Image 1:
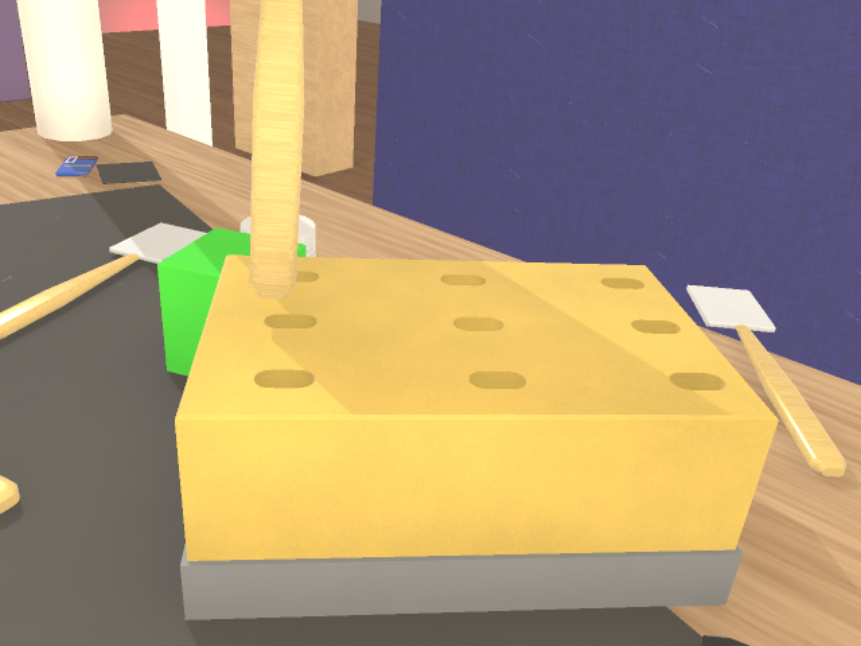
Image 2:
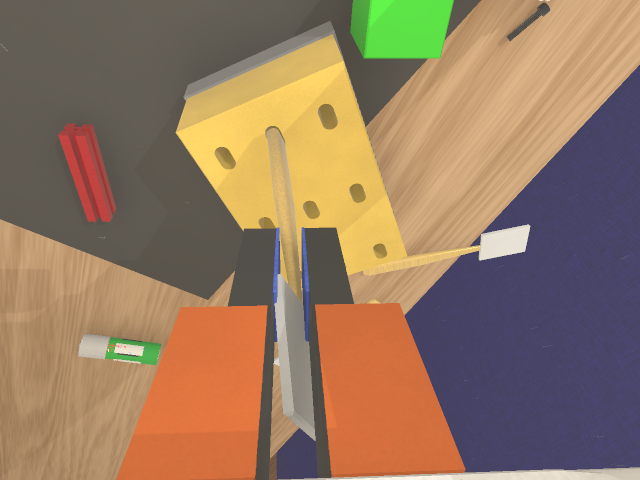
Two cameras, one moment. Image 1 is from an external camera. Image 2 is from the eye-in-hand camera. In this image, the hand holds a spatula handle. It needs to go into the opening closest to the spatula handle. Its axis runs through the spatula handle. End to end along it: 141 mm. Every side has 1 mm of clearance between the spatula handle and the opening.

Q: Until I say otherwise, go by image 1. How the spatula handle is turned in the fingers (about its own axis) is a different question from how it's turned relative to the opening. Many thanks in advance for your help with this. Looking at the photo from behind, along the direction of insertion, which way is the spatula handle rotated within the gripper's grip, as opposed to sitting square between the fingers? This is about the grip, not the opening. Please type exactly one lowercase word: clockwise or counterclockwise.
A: counterclockwise
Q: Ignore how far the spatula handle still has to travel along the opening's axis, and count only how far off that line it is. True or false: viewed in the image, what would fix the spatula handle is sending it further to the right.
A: True
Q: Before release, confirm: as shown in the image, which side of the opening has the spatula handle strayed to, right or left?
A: Left
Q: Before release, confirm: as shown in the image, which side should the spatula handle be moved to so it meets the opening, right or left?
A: Right
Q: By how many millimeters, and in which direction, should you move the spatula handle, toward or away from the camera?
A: 2.5 mm toward the camera
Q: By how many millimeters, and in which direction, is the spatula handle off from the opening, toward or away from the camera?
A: 2.5 mm away from the camera
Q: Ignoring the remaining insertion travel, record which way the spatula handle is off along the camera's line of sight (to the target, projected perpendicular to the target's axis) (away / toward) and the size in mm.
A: Away, 2.5 mm
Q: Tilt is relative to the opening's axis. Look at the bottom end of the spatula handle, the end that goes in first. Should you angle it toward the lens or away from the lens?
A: away
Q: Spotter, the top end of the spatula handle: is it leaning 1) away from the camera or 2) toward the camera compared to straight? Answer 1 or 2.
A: 1
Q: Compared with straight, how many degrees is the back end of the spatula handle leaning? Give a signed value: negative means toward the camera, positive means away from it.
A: +2°
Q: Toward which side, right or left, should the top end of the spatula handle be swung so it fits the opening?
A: left
